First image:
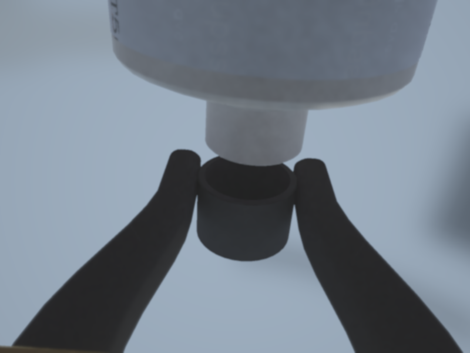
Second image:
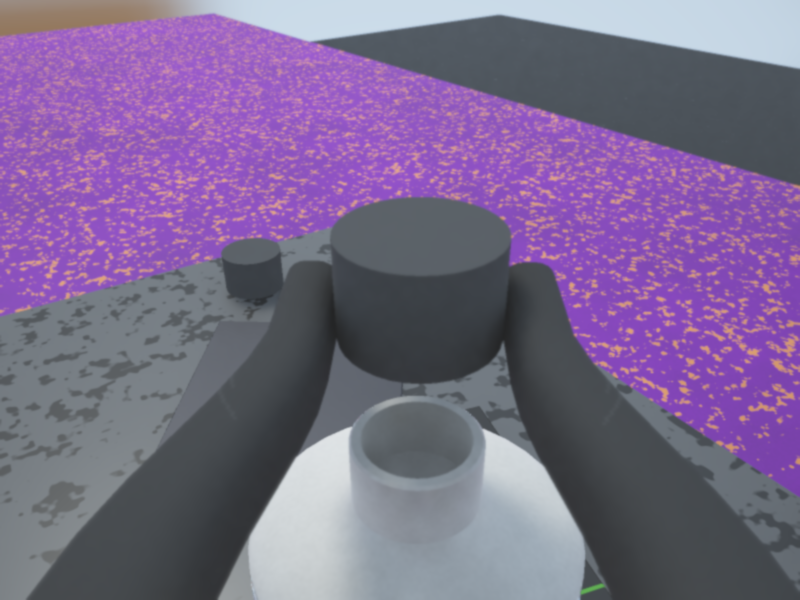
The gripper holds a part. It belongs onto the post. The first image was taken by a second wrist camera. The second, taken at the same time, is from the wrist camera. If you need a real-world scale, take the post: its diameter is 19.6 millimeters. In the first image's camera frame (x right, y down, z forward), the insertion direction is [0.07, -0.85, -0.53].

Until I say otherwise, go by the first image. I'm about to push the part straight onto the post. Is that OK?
Not yet. Shift the part 1 mm right and 8 mm to the near side. Then push it straight on.
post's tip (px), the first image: [253, 142]
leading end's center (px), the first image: [247, 175]
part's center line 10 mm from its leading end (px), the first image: [244, 210]
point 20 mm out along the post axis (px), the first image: [245, 220]
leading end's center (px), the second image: [419, 334]
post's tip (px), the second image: [416, 437]
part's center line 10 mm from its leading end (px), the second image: [420, 272]
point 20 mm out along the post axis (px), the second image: [418, 318]
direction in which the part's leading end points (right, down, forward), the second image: [0.01, 0.85, 0.52]
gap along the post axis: 13 mm
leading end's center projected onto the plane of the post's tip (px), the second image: [418, 403]
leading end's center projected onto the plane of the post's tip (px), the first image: [252, 126]
